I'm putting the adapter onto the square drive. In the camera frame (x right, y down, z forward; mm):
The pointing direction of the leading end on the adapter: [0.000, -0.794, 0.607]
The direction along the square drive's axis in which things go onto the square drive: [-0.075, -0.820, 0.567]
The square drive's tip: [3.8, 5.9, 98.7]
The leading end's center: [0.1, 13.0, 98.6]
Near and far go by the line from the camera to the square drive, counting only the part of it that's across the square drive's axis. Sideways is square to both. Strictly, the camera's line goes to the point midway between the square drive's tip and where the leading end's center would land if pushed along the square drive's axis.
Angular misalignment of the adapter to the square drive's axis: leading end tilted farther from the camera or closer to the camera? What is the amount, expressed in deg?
3.0 degrees farther
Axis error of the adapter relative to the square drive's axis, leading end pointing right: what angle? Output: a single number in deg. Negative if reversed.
4.1
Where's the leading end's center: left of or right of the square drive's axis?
left
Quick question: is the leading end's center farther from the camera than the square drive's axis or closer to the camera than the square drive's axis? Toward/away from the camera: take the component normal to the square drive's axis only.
farther
